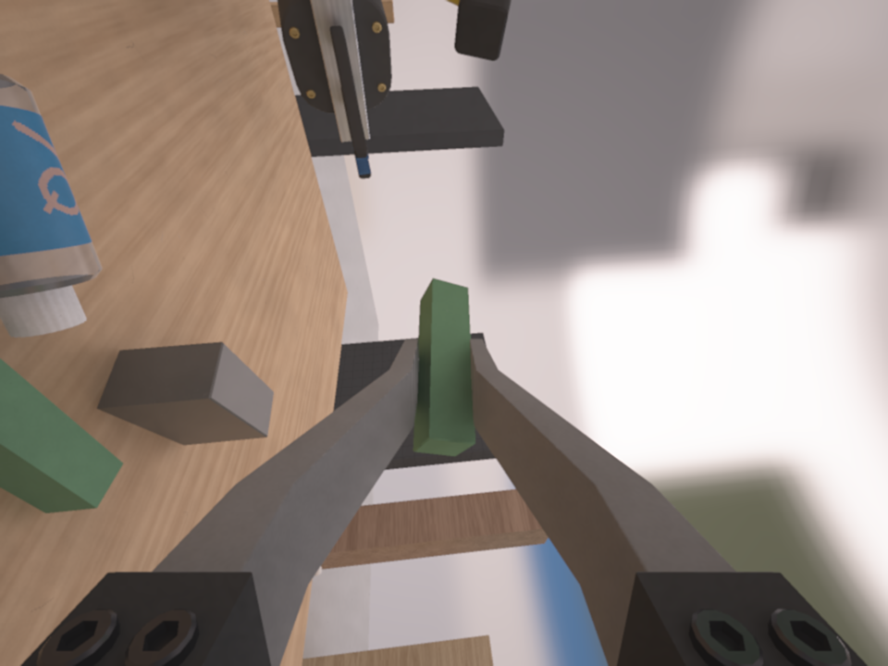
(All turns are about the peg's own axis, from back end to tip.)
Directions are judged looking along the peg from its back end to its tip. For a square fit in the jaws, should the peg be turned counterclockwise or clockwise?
counterclockwise
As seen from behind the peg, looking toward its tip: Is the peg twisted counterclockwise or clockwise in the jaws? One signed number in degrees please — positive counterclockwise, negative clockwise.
-22.1
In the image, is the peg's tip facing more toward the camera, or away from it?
away
